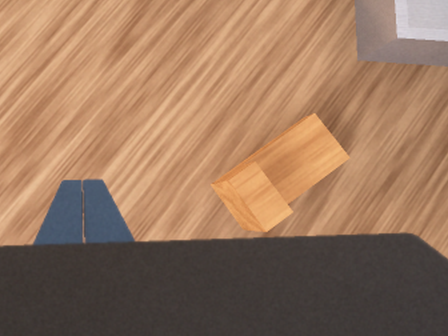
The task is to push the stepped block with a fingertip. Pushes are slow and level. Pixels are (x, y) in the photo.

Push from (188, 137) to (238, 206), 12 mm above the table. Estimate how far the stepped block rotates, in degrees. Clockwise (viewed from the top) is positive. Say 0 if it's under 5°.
-40
